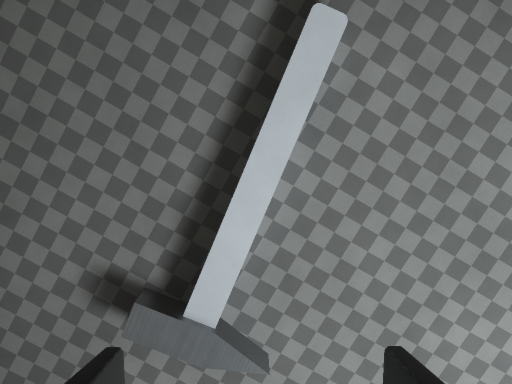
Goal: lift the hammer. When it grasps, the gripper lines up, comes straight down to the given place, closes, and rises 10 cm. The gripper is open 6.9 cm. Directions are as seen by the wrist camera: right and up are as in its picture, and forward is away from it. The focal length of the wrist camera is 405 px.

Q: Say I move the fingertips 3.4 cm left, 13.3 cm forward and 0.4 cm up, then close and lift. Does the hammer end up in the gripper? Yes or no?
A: Yes

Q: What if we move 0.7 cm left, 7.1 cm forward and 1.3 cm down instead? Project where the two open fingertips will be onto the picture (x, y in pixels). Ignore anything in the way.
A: (161, 328) and (317, 327)

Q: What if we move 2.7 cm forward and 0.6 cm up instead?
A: (150, 314) and (357, 313)
